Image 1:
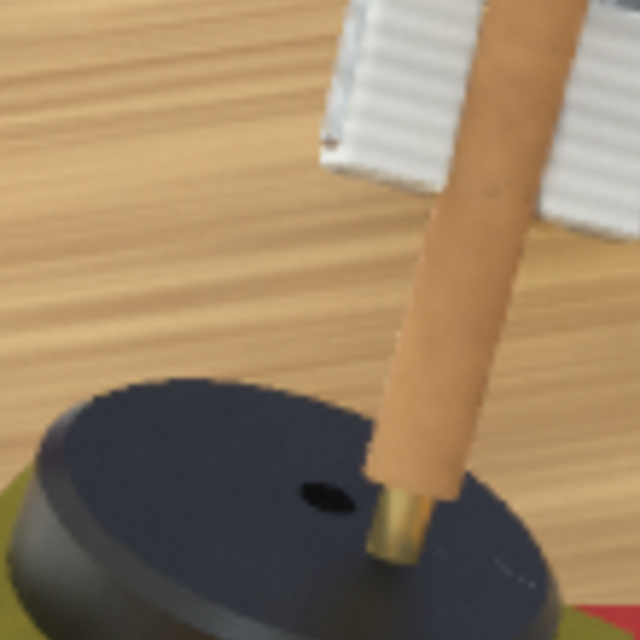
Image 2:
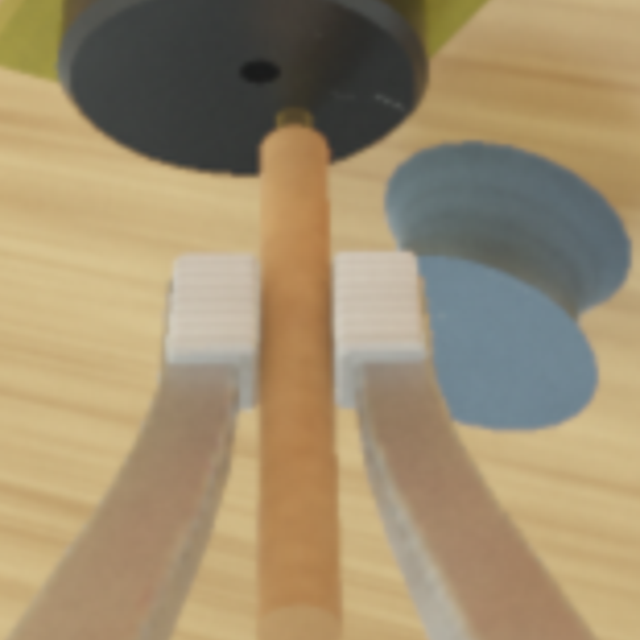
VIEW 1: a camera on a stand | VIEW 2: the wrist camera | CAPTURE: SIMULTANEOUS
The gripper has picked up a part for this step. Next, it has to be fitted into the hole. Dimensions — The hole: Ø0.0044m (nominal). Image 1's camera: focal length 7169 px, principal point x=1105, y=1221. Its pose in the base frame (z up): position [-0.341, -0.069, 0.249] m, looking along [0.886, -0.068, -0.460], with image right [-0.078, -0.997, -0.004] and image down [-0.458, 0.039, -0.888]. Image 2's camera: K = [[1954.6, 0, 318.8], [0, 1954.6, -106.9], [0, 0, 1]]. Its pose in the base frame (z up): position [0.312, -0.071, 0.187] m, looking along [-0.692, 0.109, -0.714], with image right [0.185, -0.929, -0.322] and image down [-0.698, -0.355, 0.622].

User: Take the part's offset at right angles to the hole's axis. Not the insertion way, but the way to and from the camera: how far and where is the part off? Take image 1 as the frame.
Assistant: 6.9 mm too close to the camera

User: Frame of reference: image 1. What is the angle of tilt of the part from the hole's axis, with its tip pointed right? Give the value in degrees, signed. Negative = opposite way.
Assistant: 4

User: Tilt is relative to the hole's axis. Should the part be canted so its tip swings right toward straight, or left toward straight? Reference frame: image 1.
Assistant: Left

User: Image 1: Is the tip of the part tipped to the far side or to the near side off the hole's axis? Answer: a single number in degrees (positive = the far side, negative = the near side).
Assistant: -19
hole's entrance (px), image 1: x=327, y=498
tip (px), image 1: x=391, y=556
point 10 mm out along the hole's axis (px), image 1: x=367, y=382
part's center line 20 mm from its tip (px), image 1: x=461, y=291
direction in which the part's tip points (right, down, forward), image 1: [-0.27, 0.94, 0.21]
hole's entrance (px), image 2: x=260, y=72
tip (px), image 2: x=294, y=120
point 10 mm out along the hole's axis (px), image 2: x=257, y=153
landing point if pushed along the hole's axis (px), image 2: x=294, y=114
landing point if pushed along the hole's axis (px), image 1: x=388, y=565

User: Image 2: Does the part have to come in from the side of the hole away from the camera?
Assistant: Yes

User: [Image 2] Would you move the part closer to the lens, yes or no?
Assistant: Yes
